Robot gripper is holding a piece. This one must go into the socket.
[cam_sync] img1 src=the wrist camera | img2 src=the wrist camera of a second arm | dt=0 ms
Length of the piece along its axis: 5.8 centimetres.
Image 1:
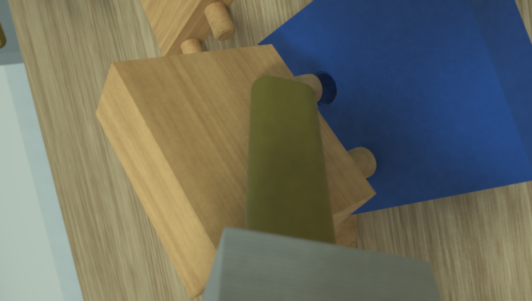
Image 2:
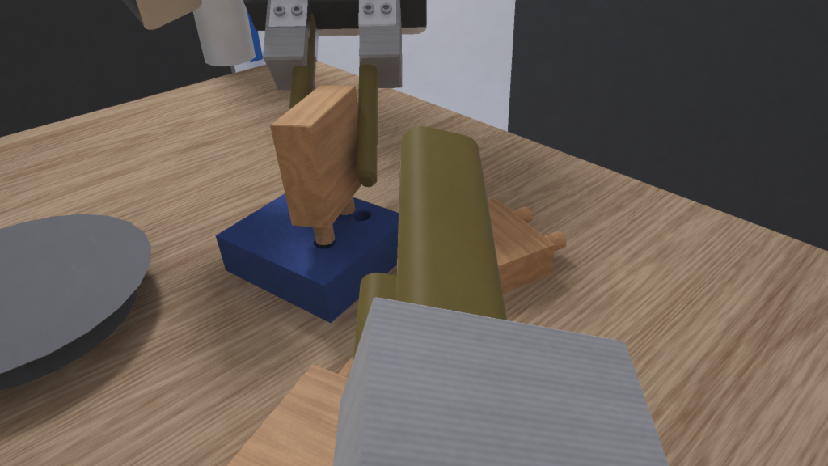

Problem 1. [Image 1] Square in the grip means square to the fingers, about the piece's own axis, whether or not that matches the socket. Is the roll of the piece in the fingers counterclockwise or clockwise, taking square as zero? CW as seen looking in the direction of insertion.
Clockwise
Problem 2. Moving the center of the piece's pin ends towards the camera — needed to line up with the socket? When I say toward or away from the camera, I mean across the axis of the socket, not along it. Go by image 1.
No
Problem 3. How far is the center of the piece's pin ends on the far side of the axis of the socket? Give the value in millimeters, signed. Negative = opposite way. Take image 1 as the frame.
-2.3
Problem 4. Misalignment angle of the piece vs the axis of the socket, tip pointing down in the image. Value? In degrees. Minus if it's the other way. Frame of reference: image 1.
-1
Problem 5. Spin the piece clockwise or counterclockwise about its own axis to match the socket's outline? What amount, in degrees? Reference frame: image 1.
19° clockwise
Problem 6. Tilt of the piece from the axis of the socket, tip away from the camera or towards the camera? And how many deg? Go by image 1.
3° away
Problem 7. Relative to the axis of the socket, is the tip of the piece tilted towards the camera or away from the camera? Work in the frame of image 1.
Away
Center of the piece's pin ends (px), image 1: (337,124)
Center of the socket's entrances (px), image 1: (338,131)
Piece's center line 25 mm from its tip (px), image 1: (271,143)
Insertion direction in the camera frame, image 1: [0.77, -0.22, 0.60]
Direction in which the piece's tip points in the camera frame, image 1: [0.74, -0.23, 0.64]
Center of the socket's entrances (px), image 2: (343,227)
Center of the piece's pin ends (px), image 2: (336,225)
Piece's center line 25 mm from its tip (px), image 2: (328,176)
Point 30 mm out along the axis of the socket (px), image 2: (336,170)
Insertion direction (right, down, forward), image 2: [0.04, 0.82, 0.57]
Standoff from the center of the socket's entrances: 1.7 mm
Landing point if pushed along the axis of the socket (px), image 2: (337,228)
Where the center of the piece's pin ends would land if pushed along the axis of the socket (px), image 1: (341,122)
